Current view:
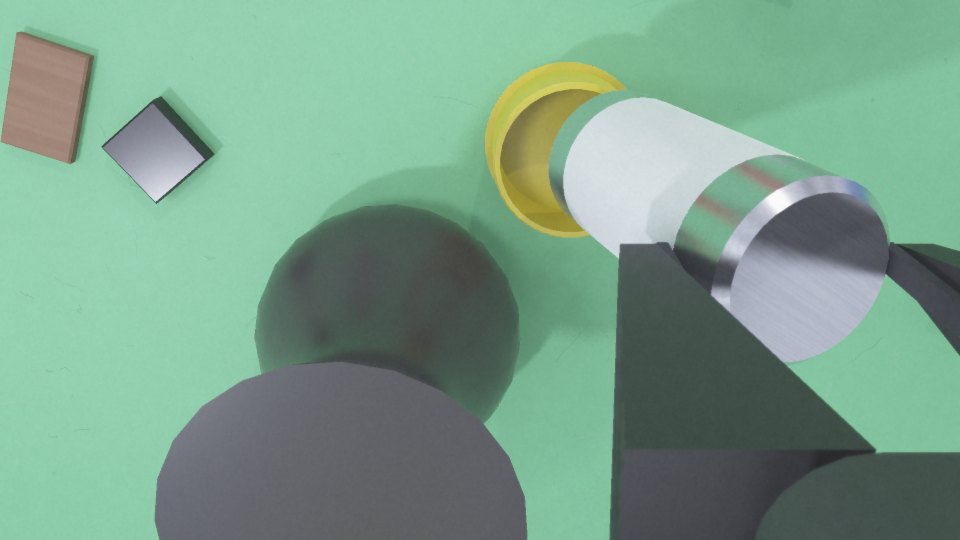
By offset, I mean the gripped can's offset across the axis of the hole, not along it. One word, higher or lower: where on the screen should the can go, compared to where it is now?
lower
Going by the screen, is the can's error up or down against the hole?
The error is up on the screen.
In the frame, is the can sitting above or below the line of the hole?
Above
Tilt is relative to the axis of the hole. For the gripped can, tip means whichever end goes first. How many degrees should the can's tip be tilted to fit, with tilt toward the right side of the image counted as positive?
17°
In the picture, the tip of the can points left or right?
left
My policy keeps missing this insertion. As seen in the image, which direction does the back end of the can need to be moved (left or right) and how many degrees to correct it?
Left, 17 degrees
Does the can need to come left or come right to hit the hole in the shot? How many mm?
Left, 7.4 mm
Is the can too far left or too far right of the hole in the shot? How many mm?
Right, 7.4 mm
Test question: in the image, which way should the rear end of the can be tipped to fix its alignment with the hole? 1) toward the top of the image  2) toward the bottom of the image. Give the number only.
1
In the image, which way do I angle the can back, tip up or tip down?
Tip down
